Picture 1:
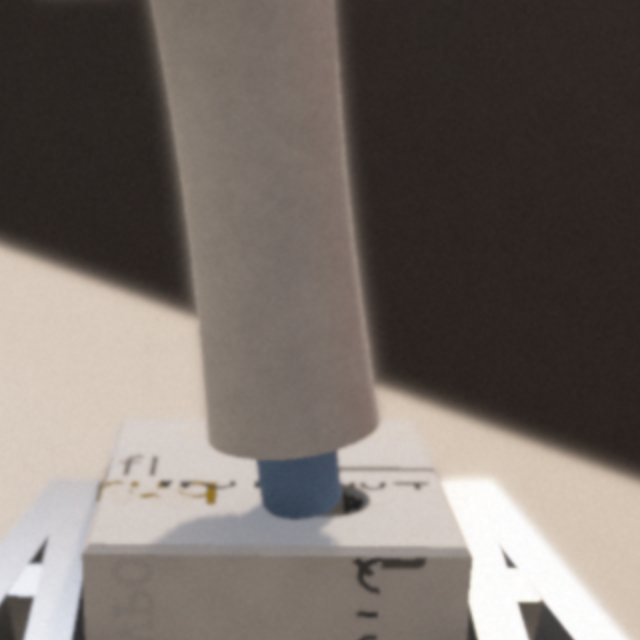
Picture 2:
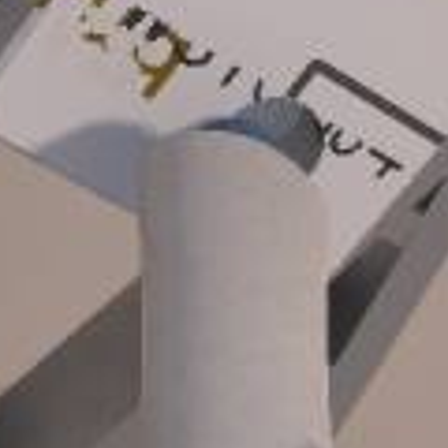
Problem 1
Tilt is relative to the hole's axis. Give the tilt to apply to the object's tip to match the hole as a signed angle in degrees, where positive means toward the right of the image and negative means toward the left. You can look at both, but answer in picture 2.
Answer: -9.3°
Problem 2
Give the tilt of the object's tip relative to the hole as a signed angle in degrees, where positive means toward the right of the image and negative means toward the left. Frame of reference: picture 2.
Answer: +9.3°
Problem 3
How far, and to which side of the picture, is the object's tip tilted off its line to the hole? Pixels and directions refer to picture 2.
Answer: 9.3° to the right
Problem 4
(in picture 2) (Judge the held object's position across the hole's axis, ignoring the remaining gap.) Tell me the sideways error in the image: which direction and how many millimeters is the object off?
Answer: Left, 2.4 mm
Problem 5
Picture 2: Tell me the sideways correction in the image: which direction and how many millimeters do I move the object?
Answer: Right, 2.4 mm
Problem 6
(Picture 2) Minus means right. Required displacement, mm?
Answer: -2.4 mm
